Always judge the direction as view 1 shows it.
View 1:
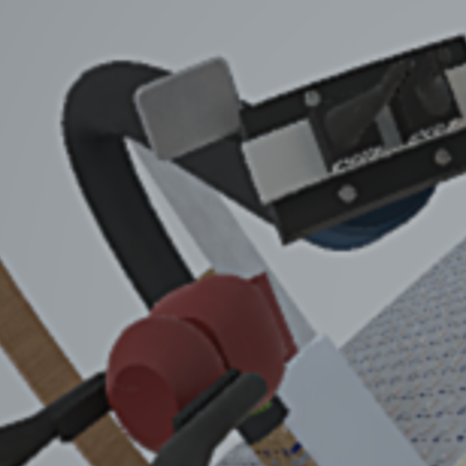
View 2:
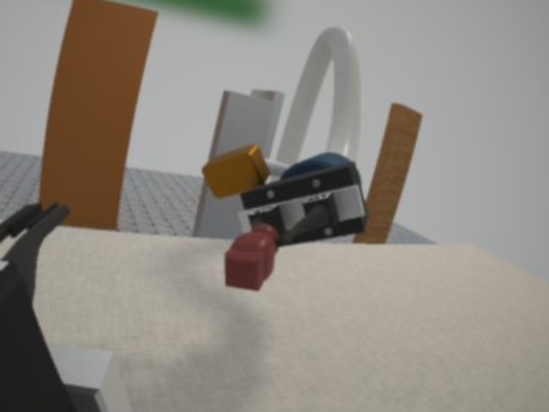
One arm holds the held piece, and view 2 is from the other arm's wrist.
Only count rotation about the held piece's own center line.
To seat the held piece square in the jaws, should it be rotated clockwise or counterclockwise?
Clockwise
